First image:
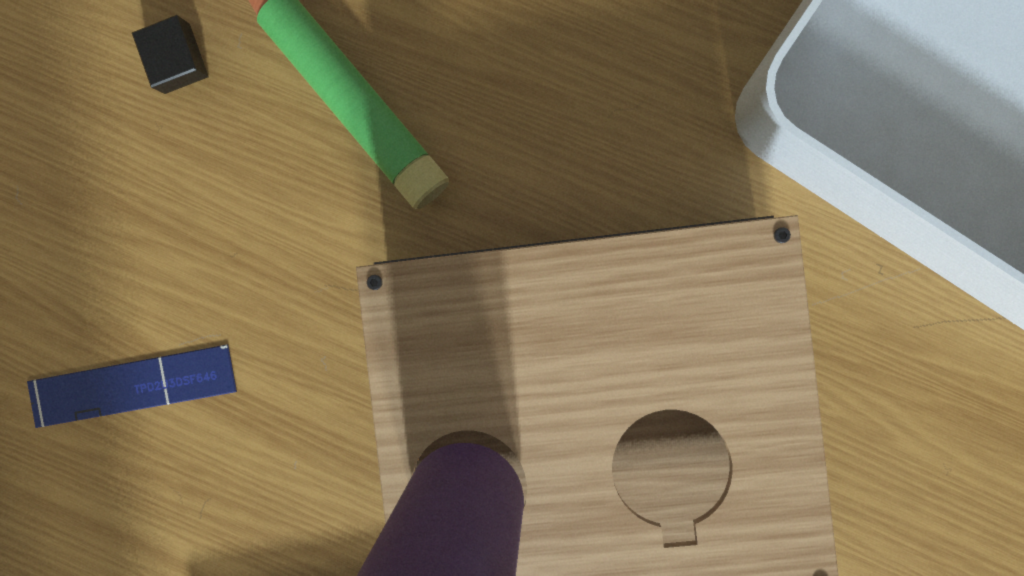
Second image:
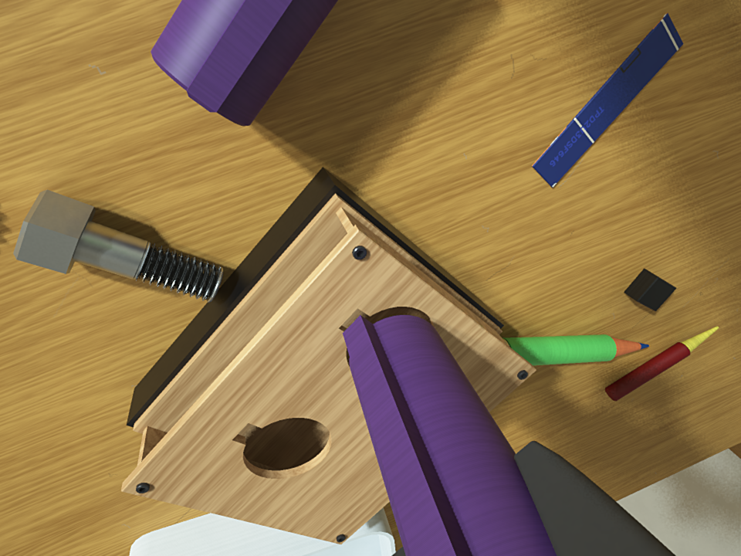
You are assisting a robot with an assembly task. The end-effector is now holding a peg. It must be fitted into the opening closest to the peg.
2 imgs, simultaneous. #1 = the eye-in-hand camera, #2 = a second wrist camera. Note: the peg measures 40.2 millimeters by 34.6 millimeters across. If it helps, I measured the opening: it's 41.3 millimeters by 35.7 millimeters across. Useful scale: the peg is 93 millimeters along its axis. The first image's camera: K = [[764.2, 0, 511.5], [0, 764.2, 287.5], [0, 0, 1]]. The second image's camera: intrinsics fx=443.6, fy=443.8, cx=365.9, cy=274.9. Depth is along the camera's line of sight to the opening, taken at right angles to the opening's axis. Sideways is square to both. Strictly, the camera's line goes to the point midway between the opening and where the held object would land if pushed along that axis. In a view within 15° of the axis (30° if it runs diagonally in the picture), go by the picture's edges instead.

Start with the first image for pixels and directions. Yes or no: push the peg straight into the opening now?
No. Tilt the peg's rear end 2 deg to the left and 5 deg toward the viewer, pivoting on its tip. Shift the peg 1.2 mm toward the viewer. Then guide it straight in.

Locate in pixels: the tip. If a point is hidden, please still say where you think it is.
(465, 498)

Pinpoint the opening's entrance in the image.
(468, 488)

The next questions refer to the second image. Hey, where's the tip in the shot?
(395, 353)

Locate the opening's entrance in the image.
(392, 346)

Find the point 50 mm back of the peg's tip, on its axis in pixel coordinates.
(446, 466)

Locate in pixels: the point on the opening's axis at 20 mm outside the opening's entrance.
(411, 382)

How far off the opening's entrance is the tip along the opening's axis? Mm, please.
5.6 mm

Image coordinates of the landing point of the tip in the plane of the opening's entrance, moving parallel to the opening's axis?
(390, 344)

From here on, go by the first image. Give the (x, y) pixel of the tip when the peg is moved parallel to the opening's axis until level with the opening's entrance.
(468, 493)

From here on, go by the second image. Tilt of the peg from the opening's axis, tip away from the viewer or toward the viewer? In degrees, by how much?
Away, 5 deg
